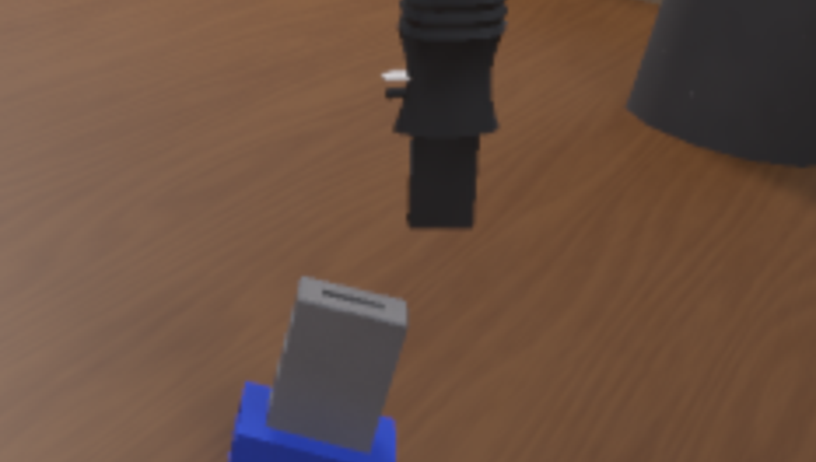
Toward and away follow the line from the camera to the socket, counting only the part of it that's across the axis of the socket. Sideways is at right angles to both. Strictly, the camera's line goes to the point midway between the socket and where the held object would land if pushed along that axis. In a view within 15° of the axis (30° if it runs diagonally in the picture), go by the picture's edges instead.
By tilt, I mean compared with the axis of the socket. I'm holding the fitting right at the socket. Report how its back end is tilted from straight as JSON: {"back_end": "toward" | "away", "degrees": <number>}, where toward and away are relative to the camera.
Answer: {"back_end": "toward", "degrees": 8.1}
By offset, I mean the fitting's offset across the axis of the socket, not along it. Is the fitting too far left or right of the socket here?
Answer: right
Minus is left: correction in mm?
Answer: -10.7 mm
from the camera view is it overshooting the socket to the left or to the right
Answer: to the right
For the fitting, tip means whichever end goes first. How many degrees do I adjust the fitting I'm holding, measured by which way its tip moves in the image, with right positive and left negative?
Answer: -11.5°
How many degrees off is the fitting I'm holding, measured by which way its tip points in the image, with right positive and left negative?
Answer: 11.5°
